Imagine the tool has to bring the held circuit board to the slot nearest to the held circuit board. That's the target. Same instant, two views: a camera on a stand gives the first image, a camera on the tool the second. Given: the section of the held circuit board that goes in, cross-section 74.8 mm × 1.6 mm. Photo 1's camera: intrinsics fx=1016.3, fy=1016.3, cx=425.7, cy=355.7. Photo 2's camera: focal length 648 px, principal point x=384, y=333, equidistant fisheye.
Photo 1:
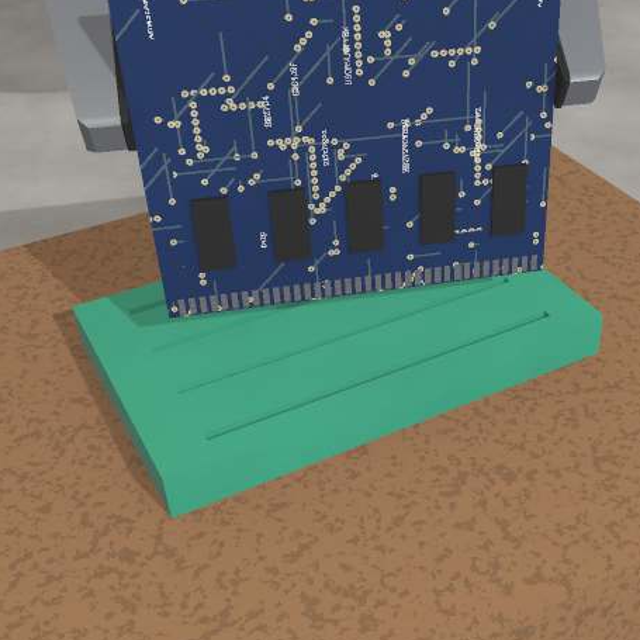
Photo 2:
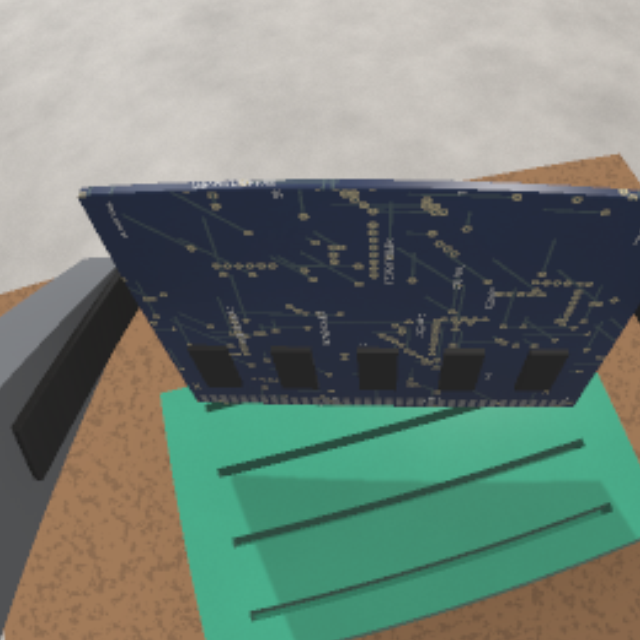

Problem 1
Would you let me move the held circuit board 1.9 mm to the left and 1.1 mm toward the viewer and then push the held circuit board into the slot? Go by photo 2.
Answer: No. That move goes the wrong way. Roll the held circuit board 17 deg anticlockwise, as seen from its rear end. Shift the held circuit board 1.9 mm to the right and 1.1 mm toward the viewer. Then slide it straight in.

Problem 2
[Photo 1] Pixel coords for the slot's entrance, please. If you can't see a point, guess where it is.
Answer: x=353, y=331

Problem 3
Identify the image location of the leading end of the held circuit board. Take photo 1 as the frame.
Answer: x=361, y=291

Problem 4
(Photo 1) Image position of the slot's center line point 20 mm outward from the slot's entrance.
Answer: x=348, y=247

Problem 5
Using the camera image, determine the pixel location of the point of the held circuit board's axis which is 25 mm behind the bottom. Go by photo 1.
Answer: x=354, y=176

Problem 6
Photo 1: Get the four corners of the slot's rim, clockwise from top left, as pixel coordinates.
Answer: x=181, y=386, x=500, y=278, x=505, y=282, x=185, y=392

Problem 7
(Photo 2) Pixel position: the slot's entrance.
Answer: x=393, y=428

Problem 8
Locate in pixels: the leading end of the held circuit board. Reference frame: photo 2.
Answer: x=385, y=402

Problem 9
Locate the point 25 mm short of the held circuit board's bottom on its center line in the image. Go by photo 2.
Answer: x=386, y=341

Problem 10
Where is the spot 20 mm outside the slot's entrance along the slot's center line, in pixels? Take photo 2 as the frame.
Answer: x=396, y=386

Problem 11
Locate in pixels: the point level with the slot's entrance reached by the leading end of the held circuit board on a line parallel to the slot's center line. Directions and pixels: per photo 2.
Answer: x=385, y=422

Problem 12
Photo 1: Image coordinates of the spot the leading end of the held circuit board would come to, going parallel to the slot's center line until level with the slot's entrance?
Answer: x=363, y=333
